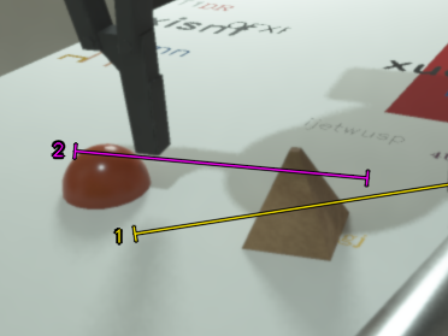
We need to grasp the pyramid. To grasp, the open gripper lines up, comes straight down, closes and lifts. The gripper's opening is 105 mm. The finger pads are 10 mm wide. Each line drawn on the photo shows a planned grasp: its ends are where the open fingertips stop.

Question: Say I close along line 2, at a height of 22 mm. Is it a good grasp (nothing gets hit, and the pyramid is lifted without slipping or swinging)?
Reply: Yes.
